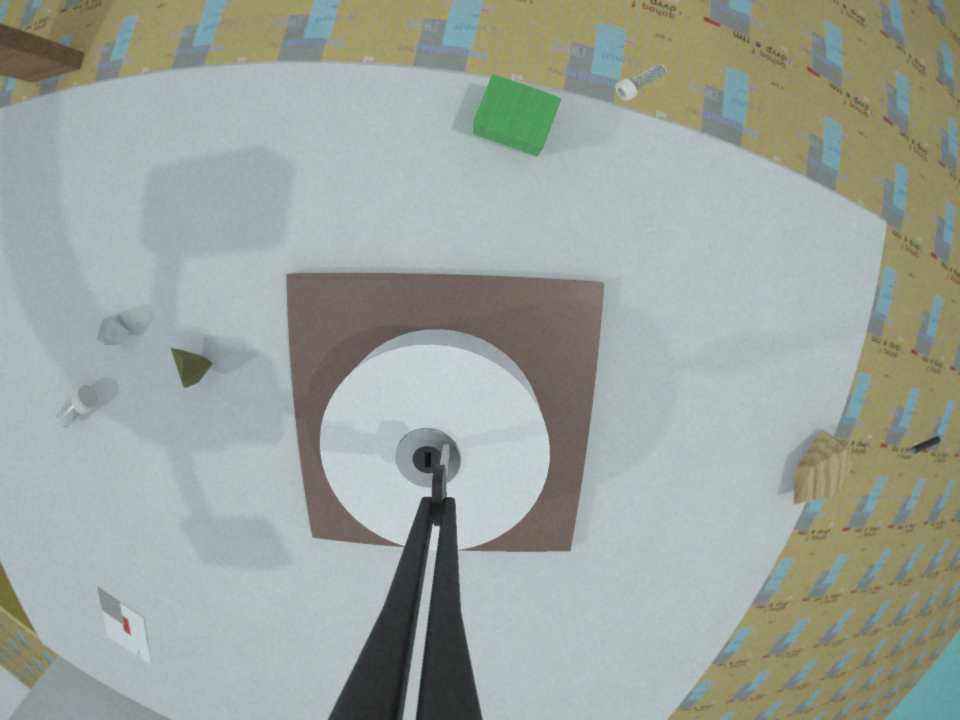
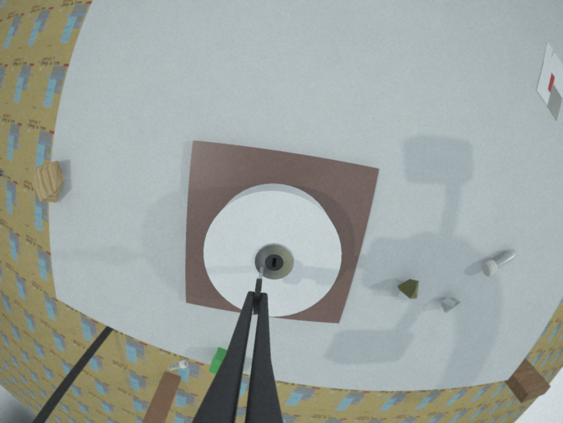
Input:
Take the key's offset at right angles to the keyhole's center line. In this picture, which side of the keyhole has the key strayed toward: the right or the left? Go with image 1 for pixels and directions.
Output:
It has strayed toward the right.
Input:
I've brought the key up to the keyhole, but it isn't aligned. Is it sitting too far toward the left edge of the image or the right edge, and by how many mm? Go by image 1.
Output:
The right edge, 6.6 mm
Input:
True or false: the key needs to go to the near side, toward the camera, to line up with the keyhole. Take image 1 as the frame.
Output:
False
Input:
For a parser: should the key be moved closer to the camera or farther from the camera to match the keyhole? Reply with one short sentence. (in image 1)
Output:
It should be moved farther from the camera.
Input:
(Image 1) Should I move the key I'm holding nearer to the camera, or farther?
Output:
I should move it farther.
